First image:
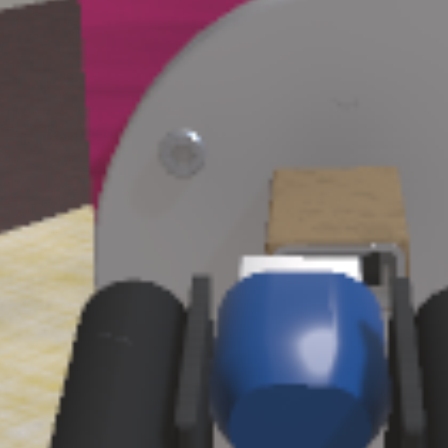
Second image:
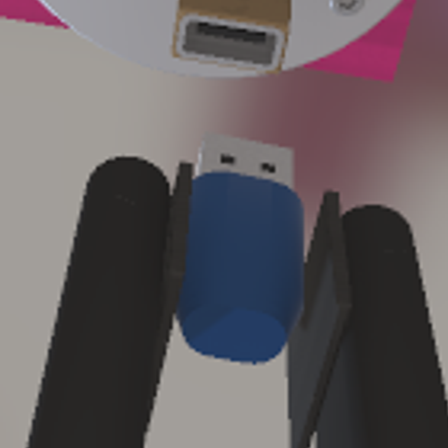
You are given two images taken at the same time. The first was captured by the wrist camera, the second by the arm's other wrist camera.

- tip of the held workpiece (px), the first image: (299, 277)

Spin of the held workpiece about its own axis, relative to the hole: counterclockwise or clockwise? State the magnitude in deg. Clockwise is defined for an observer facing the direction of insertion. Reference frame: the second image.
2° clockwise
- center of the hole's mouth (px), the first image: (338, 276)
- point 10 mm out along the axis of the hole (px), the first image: (338, 305)

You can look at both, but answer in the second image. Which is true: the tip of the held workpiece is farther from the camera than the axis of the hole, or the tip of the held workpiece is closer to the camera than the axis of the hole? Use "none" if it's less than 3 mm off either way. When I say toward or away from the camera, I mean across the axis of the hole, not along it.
farther
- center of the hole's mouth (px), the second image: (229, 42)
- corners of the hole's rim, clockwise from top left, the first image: (279, 254), (396, 252), (396, 297), (280, 300)
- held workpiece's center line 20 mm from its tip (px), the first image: (299, 353)

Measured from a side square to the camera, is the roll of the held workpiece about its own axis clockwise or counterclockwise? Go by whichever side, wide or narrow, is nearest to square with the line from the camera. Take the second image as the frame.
clockwise
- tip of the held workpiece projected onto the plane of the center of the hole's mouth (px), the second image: (249, 80)
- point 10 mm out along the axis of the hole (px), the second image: (226, 81)
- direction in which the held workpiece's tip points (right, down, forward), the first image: [0.01, -0.33, 0.94]
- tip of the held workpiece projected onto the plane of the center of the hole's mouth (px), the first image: (301, 227)
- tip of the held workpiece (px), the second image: (245, 153)
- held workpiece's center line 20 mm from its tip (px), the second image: (239, 245)

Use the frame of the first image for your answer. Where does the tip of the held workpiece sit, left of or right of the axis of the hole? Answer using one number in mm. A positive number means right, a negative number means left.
-4.0

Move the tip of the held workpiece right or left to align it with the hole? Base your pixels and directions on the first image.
right

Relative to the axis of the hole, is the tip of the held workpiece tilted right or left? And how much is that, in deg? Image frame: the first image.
1° left
